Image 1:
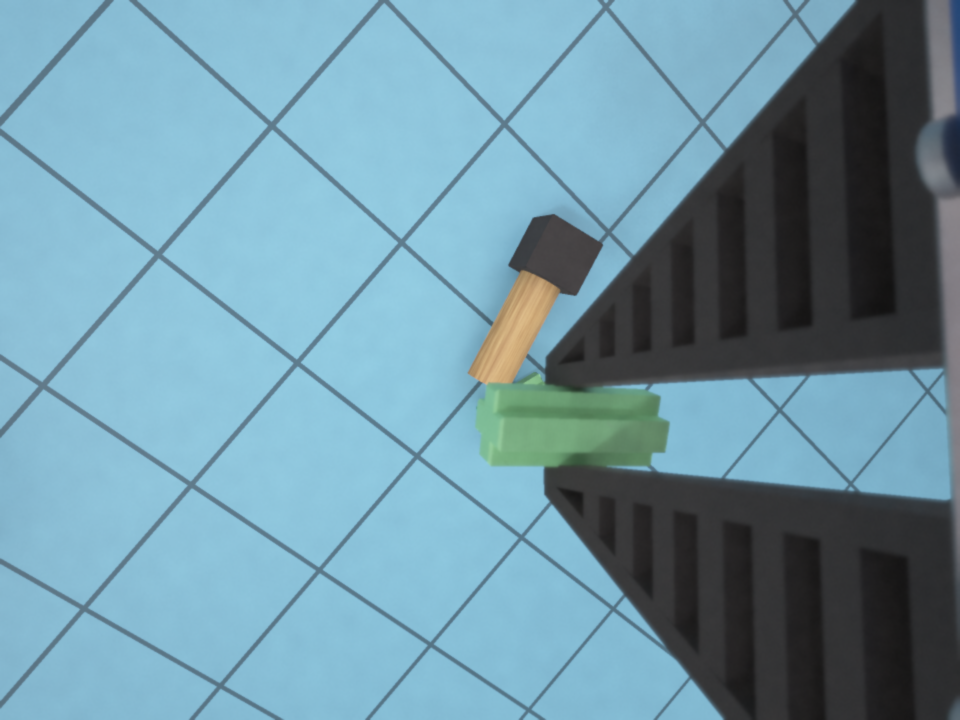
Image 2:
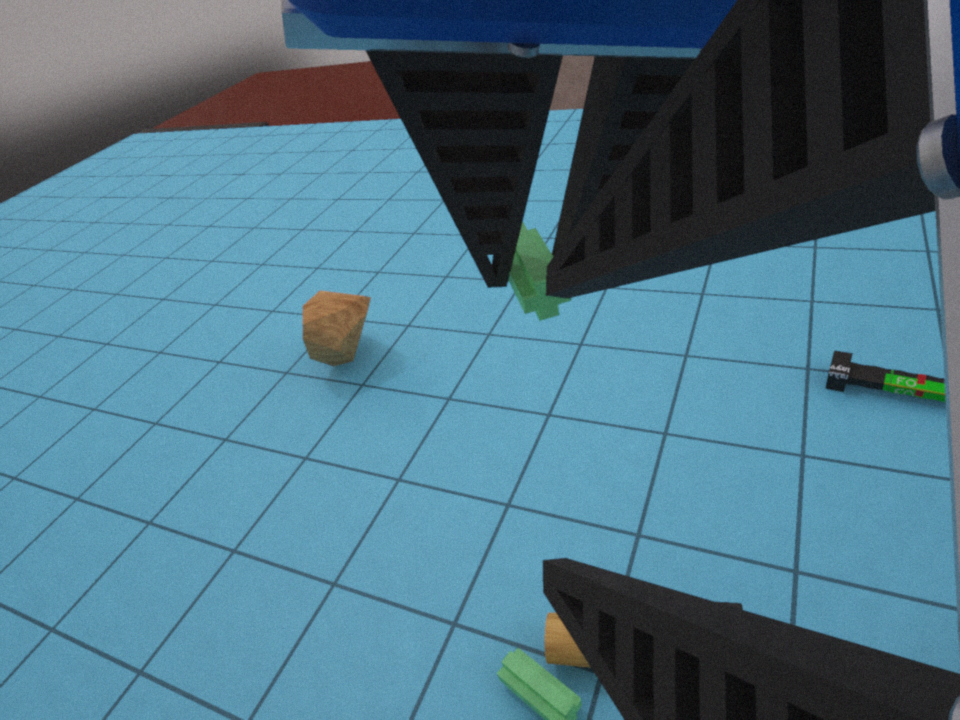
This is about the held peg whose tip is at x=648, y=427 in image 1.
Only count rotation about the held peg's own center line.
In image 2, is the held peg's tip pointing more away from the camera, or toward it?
toward
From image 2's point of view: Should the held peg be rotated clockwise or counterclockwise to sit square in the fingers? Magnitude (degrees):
clockwise, 15°
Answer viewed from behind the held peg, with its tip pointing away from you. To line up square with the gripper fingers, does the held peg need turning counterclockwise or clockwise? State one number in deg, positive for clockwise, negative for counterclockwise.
-15
